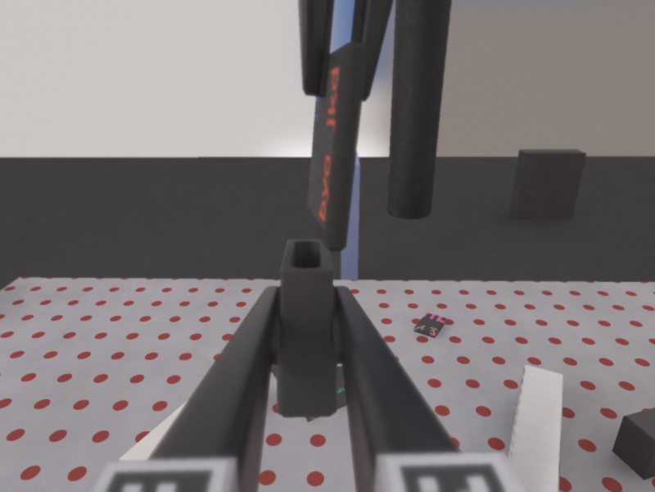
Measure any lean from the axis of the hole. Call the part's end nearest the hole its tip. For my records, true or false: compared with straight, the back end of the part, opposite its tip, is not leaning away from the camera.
True
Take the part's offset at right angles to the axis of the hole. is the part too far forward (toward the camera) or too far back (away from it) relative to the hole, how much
too far forward, 8.0 mm
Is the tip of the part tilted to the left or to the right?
The tip is tilted to the left.
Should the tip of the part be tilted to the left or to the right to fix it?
The tip should be tilted to the right.
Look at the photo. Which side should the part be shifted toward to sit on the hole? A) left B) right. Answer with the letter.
A
